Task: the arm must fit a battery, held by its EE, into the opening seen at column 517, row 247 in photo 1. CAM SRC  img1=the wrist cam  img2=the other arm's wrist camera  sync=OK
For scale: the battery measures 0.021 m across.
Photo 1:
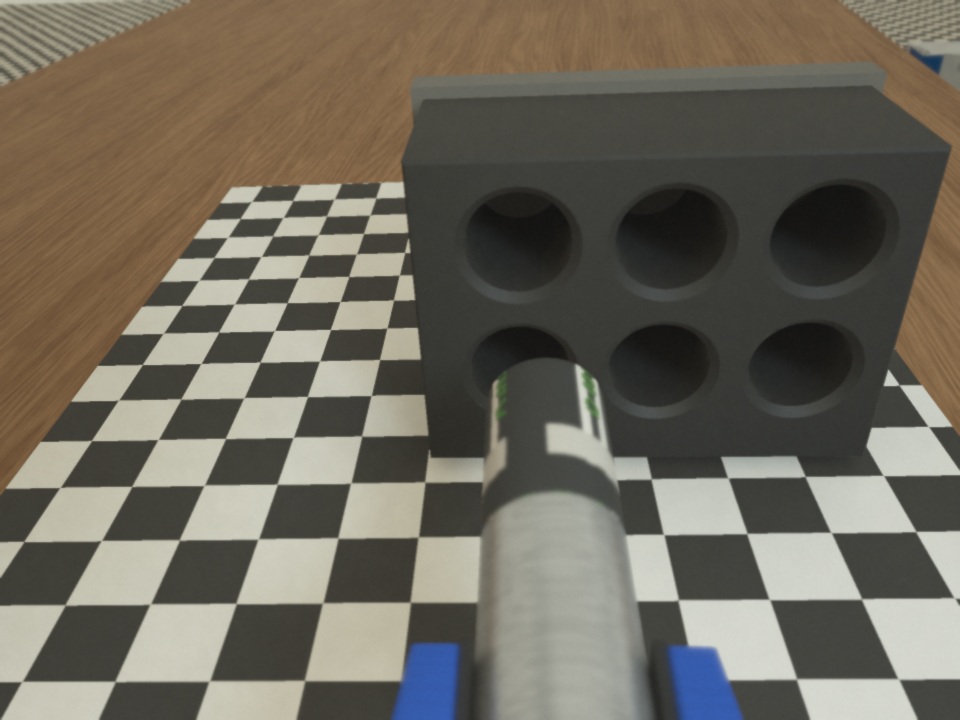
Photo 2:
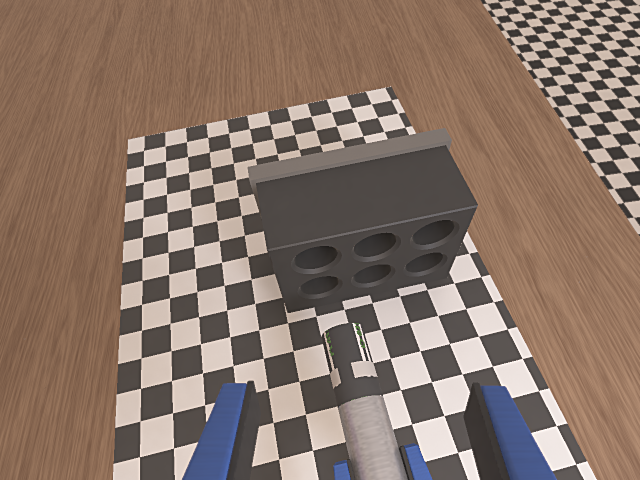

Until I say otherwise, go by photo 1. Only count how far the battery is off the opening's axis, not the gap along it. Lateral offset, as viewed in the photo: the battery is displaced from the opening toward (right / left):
Right

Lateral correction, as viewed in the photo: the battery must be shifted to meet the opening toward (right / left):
Left

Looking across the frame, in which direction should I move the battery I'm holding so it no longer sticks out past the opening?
To the left.

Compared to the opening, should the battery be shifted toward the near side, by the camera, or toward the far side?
Toward the near side, 15 mm.

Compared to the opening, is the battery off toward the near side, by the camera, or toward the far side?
Toward the far side, 15 mm.
